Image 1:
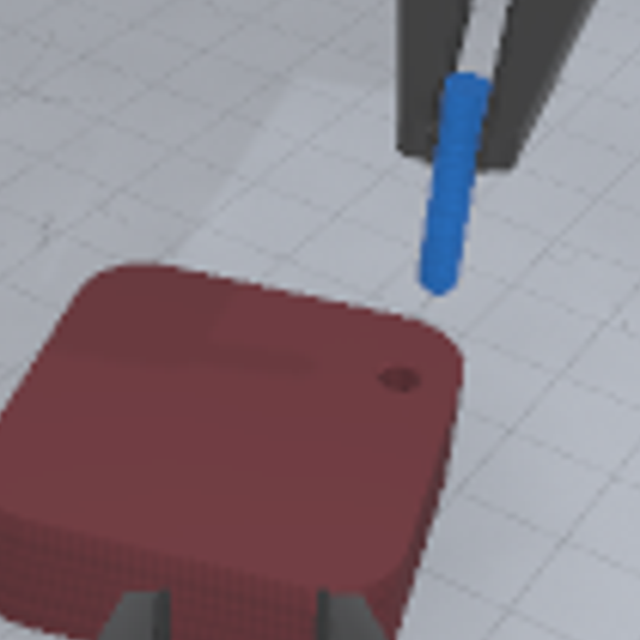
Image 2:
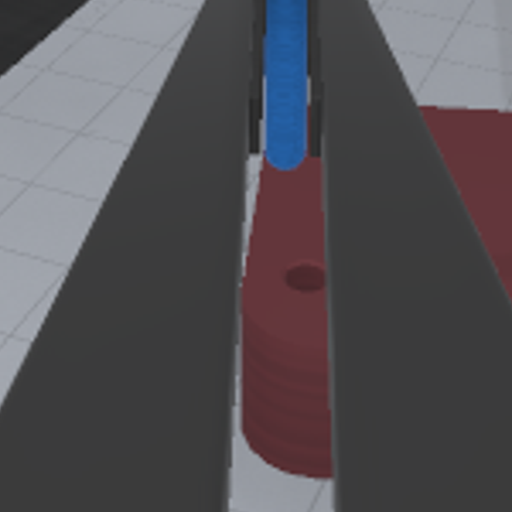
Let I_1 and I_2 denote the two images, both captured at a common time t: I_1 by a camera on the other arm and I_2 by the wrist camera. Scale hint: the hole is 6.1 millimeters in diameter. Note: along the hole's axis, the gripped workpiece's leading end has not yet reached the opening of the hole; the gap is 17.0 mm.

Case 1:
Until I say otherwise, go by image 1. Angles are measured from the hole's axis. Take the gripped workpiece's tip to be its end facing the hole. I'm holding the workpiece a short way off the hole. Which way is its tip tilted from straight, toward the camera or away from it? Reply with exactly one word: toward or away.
away
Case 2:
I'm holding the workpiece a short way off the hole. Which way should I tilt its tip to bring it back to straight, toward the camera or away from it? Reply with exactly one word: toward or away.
toward
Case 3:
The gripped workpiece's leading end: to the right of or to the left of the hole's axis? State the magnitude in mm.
3.3 mm right
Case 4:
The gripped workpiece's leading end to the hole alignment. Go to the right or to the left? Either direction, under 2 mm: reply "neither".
Left
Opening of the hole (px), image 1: (400, 375)
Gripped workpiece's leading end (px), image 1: (435, 290)
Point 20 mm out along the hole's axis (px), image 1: (415, 267)
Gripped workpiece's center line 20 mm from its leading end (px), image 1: (453, 177)
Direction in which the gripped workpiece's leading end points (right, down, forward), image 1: [-0.05, 0.77, 0.63]
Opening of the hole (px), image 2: (306, 275)
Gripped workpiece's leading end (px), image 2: (284, 166)
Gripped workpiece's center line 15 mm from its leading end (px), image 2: (285, 68)
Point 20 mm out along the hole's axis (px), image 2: (309, 151)
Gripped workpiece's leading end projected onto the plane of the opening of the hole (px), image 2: (283, 271)
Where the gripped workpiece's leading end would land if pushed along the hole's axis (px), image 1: (421, 382)
